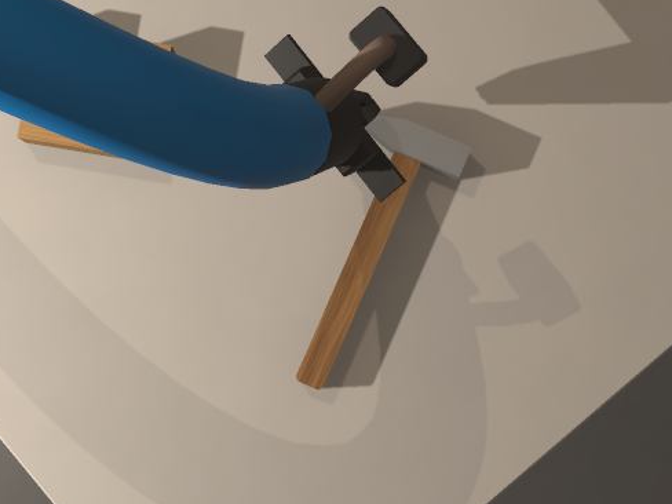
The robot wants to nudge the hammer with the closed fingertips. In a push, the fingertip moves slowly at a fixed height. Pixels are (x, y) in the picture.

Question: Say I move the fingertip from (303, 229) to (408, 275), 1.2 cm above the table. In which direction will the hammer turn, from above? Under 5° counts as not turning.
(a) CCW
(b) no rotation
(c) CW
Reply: a
